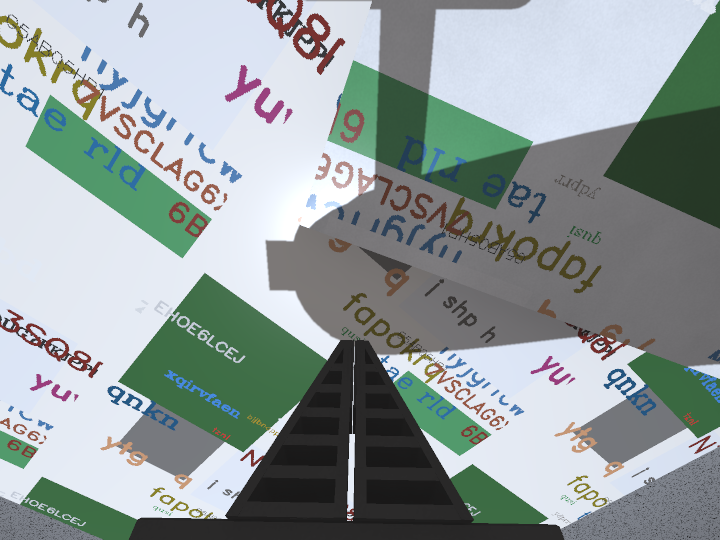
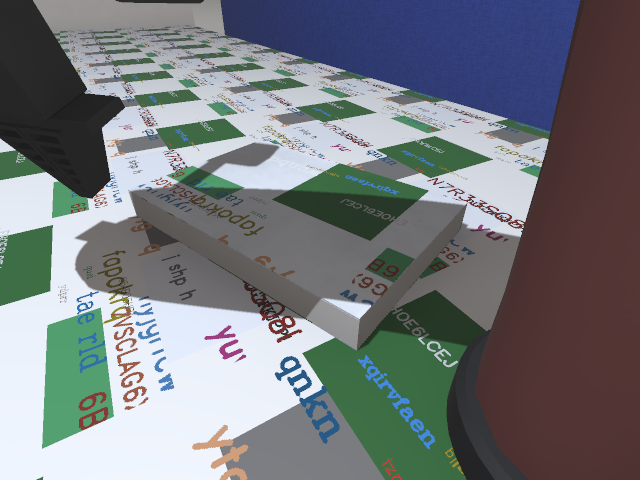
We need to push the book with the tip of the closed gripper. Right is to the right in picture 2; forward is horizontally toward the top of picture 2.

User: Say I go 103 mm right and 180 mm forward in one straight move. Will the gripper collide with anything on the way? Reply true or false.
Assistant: false
